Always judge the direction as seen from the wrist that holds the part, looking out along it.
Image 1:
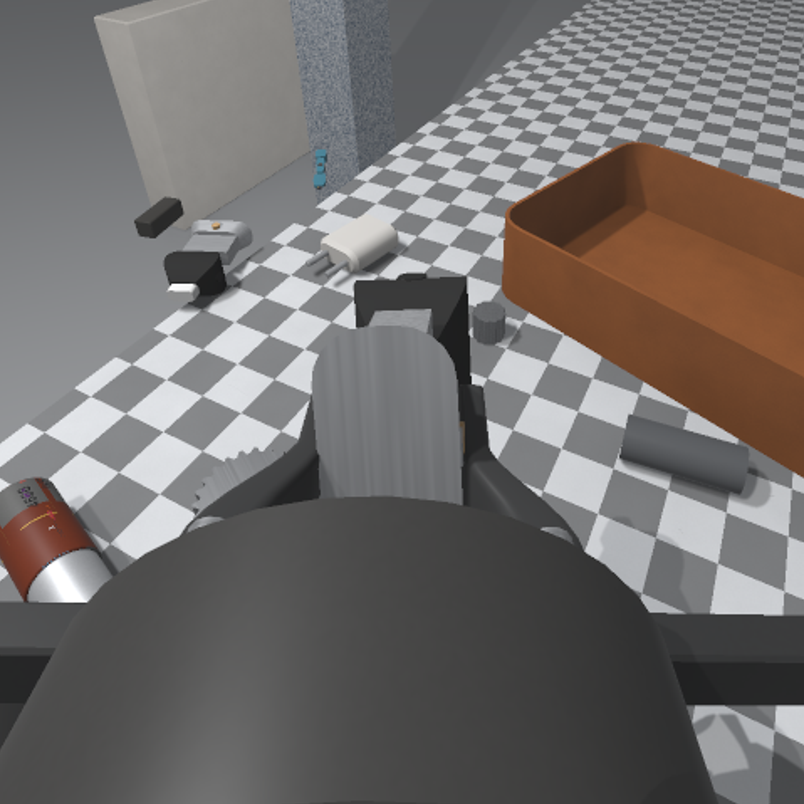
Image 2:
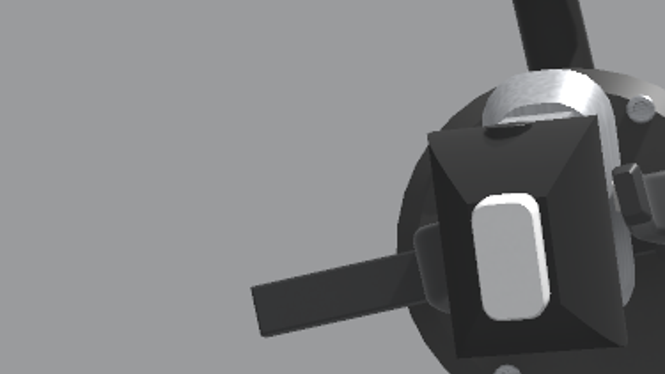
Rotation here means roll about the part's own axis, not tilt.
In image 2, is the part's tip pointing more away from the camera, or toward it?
Toward
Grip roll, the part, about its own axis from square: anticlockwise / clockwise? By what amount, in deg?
Anticlockwise, 7°
